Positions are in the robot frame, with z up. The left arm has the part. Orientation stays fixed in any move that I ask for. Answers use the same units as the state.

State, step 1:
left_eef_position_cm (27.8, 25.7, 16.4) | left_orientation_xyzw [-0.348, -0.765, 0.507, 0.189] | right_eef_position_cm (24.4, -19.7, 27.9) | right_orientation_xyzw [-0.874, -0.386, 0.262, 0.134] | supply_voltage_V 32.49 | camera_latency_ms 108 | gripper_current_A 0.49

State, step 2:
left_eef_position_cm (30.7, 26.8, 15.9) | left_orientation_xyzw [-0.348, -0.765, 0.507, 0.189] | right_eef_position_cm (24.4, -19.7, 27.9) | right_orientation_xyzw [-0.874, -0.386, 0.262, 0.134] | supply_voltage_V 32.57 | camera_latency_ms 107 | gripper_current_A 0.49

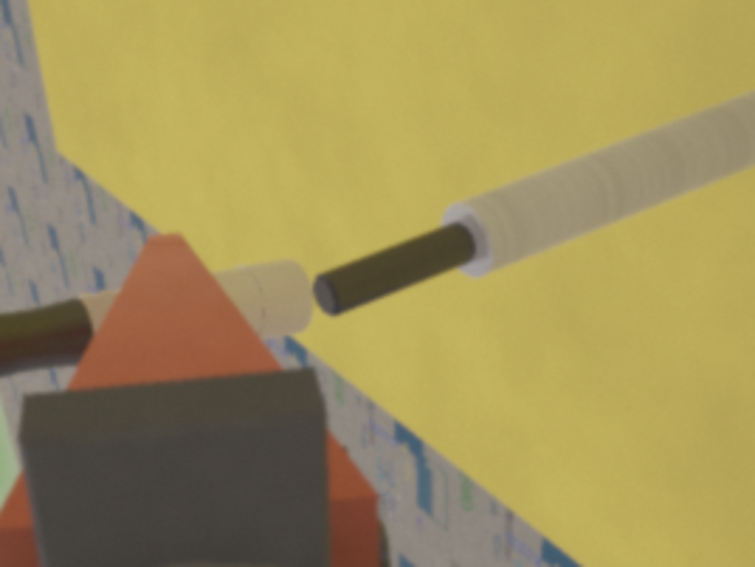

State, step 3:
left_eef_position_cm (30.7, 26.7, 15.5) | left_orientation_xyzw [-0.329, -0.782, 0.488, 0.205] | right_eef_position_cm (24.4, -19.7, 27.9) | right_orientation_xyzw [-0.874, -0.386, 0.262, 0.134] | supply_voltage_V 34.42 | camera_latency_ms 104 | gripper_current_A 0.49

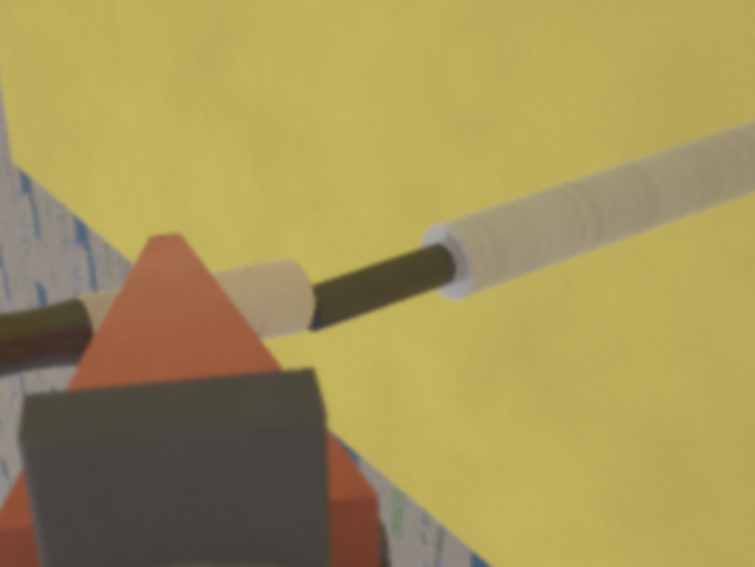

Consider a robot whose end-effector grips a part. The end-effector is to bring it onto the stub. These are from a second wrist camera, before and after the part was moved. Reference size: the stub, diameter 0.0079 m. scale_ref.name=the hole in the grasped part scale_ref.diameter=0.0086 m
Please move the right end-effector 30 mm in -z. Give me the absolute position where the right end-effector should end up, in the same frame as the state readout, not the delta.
(24.4, -19.7, 24.9)

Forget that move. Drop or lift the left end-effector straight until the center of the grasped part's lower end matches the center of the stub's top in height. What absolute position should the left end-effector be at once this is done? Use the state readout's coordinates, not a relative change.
(30.7, 26.7, 15.4)
